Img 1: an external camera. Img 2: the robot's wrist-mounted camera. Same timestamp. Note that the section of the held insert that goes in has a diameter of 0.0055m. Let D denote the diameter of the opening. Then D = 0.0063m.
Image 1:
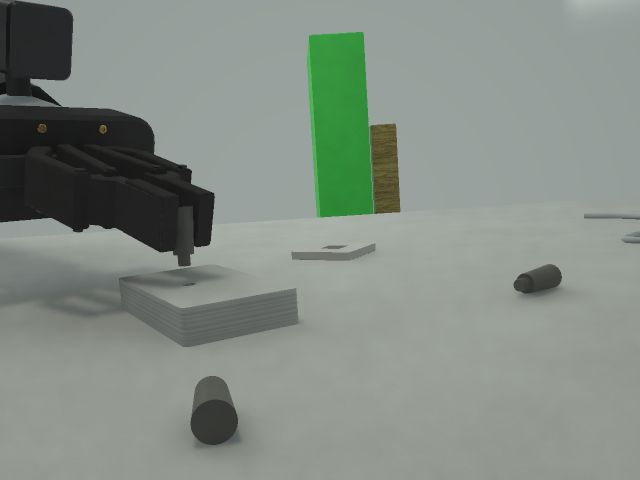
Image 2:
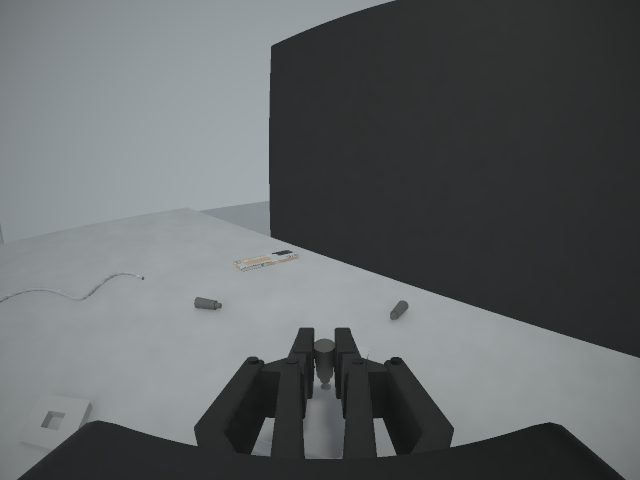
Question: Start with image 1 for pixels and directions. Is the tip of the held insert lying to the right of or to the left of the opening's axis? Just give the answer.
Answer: Left
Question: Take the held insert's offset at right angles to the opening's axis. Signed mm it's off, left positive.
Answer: 1.2 mm
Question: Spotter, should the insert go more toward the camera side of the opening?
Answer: Yes
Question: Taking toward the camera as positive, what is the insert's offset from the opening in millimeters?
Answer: -3.0 mm
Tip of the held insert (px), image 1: (184, 265)
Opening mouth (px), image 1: (188, 284)
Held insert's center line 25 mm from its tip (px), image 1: (180, 210)
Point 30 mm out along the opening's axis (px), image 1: (183, 217)
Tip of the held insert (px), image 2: (325, 380)
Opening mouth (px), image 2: (325, 386)
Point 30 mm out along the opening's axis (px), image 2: (327, 347)
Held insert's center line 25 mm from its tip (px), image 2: (324, 347)
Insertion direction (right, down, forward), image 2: [-0.01, 0.96, 0.28]
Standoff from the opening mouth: 8.1 mm
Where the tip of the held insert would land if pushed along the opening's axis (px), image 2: (324, 390)
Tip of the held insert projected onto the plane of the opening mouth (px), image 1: (186, 283)
